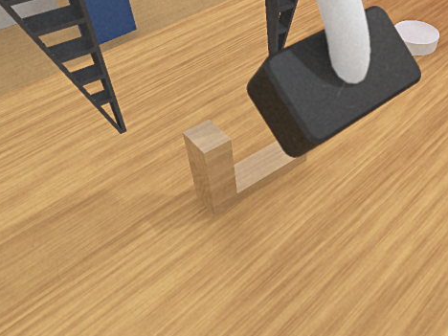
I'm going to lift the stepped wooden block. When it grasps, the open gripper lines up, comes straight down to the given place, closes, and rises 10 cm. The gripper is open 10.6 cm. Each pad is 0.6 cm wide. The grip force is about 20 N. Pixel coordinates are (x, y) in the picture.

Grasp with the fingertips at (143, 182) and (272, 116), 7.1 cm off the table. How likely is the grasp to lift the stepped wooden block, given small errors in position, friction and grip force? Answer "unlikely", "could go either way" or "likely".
could go either way
